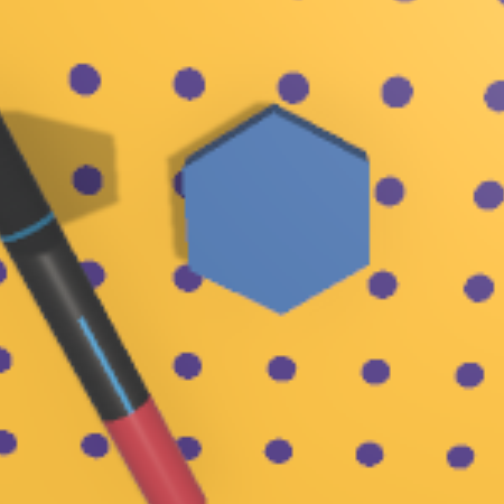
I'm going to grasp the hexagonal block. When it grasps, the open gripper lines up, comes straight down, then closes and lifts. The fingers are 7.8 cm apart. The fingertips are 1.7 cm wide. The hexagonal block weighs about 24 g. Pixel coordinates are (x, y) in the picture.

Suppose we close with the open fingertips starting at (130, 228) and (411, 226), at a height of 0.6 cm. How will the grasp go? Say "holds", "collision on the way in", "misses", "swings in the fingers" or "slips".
holds
